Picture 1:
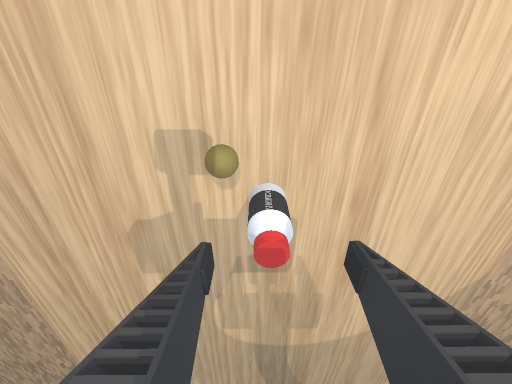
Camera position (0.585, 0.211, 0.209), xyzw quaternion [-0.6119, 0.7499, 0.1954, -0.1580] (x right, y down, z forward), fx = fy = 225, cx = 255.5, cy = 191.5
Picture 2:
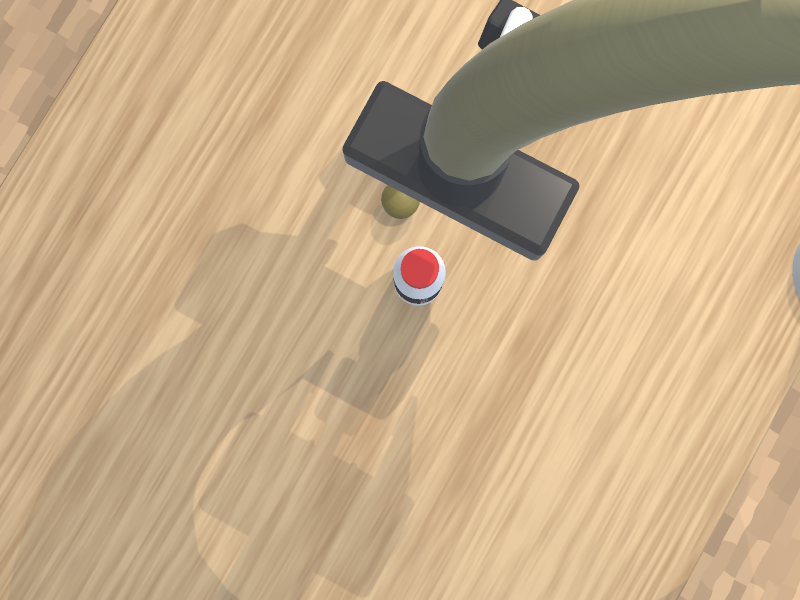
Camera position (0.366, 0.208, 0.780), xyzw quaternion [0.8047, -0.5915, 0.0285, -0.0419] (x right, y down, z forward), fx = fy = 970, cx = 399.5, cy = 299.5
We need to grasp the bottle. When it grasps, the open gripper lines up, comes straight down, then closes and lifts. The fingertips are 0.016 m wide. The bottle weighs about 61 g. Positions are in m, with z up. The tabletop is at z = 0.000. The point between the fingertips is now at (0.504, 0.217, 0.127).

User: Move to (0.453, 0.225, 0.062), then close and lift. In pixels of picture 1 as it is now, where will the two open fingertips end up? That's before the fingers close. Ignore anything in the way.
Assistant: (233, 243) and (309, 242)

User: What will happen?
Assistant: It's held firmly, and lifts cleanly.
